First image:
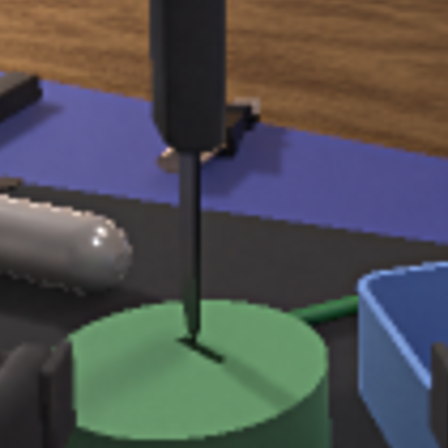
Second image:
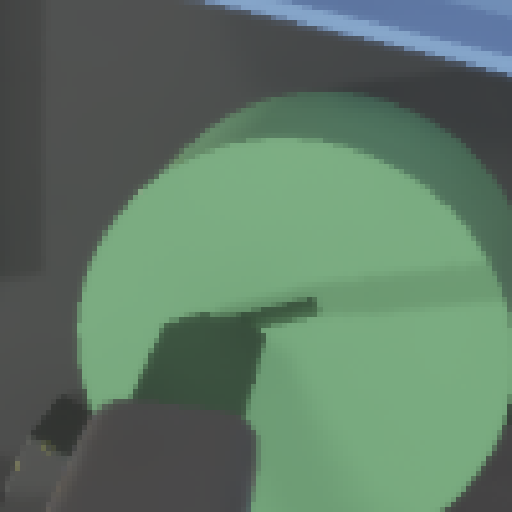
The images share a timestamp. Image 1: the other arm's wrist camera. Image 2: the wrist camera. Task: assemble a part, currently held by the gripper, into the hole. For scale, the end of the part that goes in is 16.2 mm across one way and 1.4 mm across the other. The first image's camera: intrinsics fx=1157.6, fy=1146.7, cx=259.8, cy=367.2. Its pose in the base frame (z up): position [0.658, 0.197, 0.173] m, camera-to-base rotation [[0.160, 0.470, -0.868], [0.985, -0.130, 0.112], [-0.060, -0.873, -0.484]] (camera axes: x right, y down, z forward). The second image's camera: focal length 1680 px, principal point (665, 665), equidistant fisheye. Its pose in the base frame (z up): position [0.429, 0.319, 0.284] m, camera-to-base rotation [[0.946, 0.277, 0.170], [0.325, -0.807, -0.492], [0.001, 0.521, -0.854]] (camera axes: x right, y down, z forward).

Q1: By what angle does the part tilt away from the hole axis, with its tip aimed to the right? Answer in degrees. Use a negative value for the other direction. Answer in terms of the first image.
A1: -4
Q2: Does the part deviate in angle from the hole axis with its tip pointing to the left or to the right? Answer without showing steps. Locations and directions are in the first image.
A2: left
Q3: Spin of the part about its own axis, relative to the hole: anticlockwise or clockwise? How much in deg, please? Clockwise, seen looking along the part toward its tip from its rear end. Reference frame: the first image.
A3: 23 degrees clockwise
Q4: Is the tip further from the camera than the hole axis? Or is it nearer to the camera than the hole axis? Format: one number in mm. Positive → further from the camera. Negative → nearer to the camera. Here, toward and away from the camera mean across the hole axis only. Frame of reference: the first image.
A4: 6.9
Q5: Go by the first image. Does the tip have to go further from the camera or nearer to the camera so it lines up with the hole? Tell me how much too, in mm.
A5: 6.9 mm nearer
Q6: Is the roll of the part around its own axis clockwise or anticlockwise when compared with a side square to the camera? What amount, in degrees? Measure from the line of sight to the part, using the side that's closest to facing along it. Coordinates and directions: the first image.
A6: Unclear from this view: probably between 14 degrees clockwise and 18 degrees anticlockwise. A closer look or another angle would help.
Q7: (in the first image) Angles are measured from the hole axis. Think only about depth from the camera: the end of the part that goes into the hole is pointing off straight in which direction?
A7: Away from the camera
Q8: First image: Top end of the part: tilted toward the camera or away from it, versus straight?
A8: Toward
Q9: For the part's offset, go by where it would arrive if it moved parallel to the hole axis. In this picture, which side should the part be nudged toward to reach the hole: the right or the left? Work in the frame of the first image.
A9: It should be nudged toward the right.
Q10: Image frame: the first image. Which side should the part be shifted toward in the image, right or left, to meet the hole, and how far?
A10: Right, 2.2 mm
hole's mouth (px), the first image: (201, 349)
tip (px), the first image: (191, 336)
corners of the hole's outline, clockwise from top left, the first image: (175, 340), (185, 336), (228, 359), (217, 363)
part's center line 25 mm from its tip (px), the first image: (190, 253)
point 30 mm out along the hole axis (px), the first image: (190, 241)
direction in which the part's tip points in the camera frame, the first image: [-0.02, 0.82, 0.57]
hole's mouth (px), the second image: (264, 317)
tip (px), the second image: (220, 316)
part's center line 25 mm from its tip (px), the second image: (201, 369)
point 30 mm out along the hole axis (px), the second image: (220, 388)
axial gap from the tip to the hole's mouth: 0.5 mm
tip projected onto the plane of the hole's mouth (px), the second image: (221, 315)
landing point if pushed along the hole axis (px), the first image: (191, 338)
